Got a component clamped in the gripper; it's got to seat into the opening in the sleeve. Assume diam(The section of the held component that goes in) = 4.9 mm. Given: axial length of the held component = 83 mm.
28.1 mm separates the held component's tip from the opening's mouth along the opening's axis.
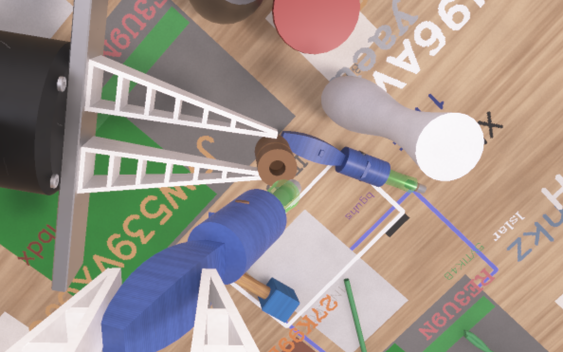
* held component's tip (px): [293, 187]
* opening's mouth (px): [277, 168]
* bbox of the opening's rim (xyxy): [269, 160, 285, 175]
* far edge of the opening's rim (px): [279, 175]
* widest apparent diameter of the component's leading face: 17 px
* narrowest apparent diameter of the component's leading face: 15 px
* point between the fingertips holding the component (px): [161, 279]
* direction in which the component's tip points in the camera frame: [0.47, -0.25, 0.84]
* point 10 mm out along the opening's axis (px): [280, 177]
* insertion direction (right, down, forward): [0.04, -0.29, 0.96]
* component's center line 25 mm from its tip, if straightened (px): [305, 221]
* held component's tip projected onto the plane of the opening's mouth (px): [283, 159]
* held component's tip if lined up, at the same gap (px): [285, 196]

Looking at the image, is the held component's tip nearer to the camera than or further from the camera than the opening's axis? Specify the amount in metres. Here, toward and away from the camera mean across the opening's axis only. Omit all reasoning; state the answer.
0.0021 m nearer

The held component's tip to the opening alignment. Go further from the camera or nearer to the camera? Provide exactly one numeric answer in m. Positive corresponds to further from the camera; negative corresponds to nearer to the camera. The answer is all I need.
0.0021

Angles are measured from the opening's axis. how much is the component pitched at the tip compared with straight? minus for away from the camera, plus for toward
-9.5°

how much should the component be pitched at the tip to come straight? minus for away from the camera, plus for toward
+9.5°

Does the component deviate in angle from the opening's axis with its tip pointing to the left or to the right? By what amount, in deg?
24.2° right
